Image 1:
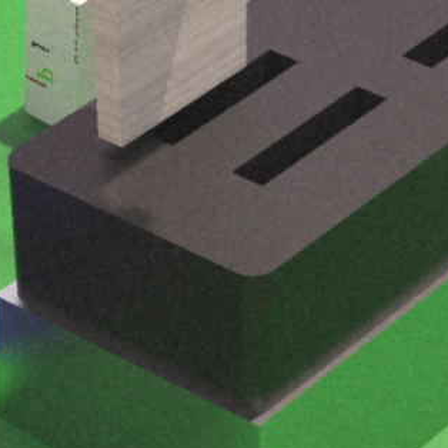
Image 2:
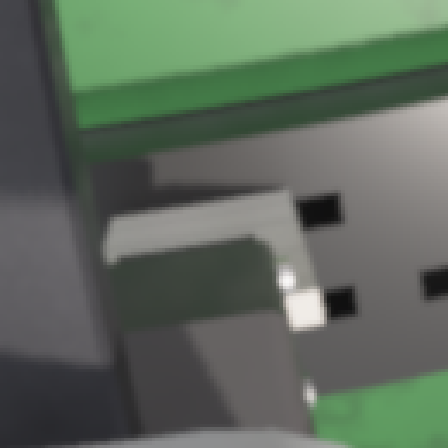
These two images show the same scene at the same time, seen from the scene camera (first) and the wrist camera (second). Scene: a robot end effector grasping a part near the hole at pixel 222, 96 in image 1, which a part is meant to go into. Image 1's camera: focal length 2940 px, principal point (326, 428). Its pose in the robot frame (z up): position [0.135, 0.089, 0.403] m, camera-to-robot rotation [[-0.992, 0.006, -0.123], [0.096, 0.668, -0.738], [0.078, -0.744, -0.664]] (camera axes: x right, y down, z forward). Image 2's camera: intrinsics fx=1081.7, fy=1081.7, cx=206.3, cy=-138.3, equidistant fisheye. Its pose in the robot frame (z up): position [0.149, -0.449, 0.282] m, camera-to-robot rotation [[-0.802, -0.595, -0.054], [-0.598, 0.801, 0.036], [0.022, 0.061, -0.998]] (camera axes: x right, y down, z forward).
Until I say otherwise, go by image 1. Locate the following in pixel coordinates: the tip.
(173, 101)

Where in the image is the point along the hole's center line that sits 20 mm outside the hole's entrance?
(221, 8)

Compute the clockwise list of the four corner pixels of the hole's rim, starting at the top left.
(142, 132), (269, 49), (299, 61), (172, 146)

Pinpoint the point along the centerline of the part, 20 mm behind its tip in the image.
(171, 12)

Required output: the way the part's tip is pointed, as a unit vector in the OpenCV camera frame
[-0.01, 0.78, 0.62]

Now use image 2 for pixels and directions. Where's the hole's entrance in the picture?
(251, 224)

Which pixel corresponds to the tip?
(202, 217)

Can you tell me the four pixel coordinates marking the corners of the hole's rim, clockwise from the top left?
(157, 222), (339, 190), (345, 224), (164, 255)

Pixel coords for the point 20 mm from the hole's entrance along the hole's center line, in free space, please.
(256, 254)

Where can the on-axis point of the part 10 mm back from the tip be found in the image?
(202, 231)

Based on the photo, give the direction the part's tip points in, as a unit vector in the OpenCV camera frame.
[-0.01, 0.03, 1.00]

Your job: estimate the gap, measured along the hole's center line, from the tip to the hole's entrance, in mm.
2 mm

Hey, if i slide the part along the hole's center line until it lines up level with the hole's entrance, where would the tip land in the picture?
(202, 214)

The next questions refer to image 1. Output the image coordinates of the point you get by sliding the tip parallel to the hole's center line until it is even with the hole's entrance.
(174, 110)

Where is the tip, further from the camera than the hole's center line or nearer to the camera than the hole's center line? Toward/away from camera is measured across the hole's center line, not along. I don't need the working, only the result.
nearer

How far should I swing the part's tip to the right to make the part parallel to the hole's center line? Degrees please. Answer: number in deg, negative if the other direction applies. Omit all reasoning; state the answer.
0.0
